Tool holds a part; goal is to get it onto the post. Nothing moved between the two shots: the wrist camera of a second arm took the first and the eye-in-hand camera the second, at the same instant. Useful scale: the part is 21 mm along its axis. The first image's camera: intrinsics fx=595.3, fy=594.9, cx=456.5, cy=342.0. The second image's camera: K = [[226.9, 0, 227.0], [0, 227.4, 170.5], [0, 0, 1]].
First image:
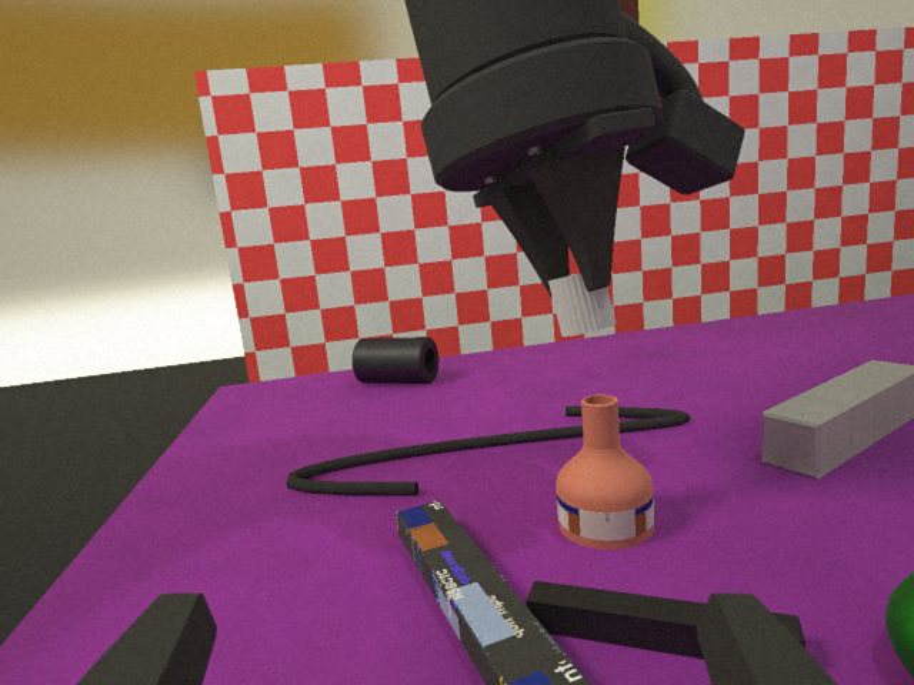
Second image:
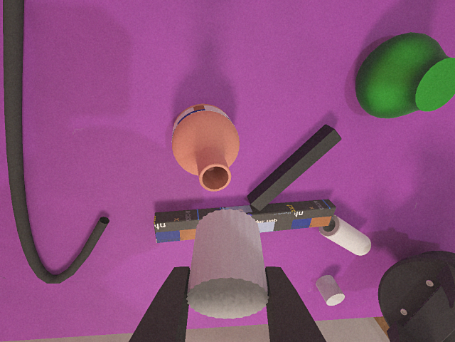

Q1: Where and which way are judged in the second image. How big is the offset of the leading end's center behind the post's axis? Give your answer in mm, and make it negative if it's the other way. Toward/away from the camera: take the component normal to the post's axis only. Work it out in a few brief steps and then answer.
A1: The second image: leading end at x=227, y=231, post at x=215, y=178
The first image: leading end at x=588, y=329, post at x=599, y=399
Let g be the gap along the axis, d the offset away from the second image's camera, and s the offset to the right in the second image
s ≈ -0.8 mm
In the second image it looks 17.8 mm out along the axis: 0.53 g + 0.84 d + 0.01 s = 17.8
In the first image it looks 26.5 mm out along the axis: 0.95 g - 0.23 d - 0.21 s = 26.5
Solving: g = 28.5 mm, d = 3.2 mm
Answer: 3.2

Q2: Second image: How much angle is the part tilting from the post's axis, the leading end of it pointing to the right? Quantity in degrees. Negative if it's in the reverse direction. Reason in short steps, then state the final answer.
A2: Leading end at x=227, y=231
20 mm back along its center line: x=227, y=294
If it were straight, that would be at x=242, y=289
The difference has a component of 15.9 px to the left
At about 4.0 px/mm, that's 15.9 / 4.0 = 4.0 mm
Its back end leans asin(4.0 / 20) = 12° that way, so its leading end points to the right
Answer: 12

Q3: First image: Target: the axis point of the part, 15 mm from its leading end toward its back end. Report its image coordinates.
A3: x=579, y=291

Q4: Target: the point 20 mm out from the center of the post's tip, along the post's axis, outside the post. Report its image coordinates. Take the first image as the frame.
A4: x=596, y=350

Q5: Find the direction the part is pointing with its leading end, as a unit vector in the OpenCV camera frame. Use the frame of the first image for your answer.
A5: [0.25, 0.97, 0.07]

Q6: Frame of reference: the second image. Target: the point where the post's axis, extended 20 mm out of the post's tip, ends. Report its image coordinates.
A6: x=223, y=207

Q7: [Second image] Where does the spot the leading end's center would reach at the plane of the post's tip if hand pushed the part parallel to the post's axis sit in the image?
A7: x=215, y=184

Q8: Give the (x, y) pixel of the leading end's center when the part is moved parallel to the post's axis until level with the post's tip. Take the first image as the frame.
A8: x=592, y=401
